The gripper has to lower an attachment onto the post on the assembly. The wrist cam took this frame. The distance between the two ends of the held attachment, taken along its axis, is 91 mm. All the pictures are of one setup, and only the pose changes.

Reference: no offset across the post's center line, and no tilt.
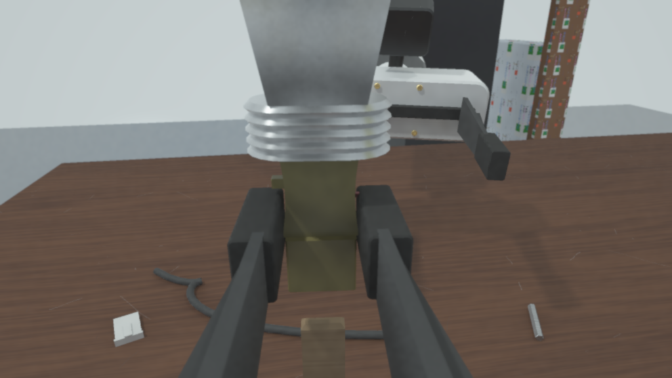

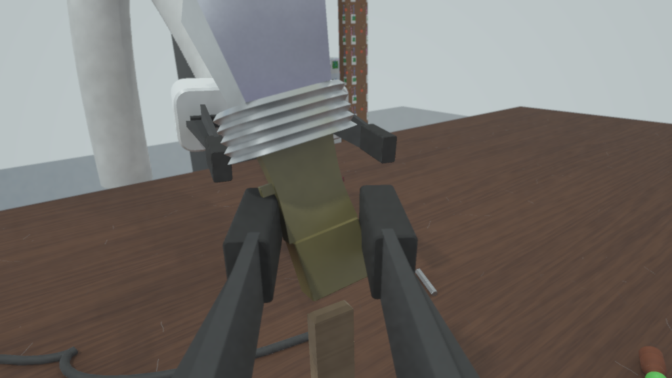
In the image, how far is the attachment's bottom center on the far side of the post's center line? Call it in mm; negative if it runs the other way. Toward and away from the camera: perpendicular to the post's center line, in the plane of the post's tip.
-6.1
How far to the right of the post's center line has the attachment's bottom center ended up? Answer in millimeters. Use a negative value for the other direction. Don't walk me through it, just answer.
2.8
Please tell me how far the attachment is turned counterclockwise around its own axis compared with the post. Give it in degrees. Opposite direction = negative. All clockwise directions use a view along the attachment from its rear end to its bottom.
-5

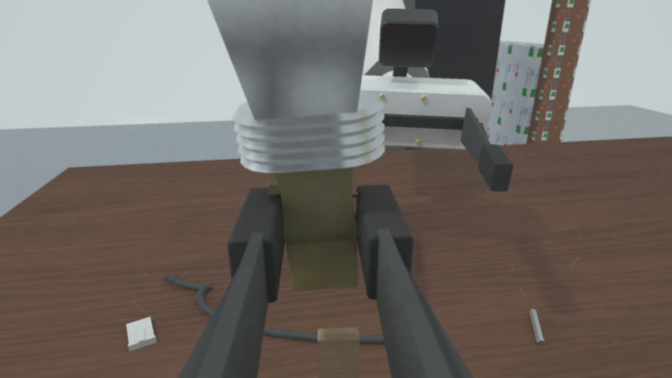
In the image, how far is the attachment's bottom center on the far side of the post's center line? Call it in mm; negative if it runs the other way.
-3.1
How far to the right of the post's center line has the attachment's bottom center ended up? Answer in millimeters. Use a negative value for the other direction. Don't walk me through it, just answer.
-4.1
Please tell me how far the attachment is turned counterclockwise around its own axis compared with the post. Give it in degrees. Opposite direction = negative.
-1

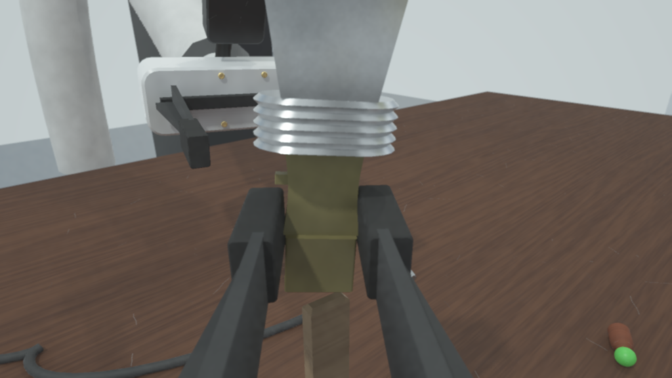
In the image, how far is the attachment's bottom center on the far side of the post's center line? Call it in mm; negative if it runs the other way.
0.8
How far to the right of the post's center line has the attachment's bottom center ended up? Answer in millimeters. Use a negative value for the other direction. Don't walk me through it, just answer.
-2.5
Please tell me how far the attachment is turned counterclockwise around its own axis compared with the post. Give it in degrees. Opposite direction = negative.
-29
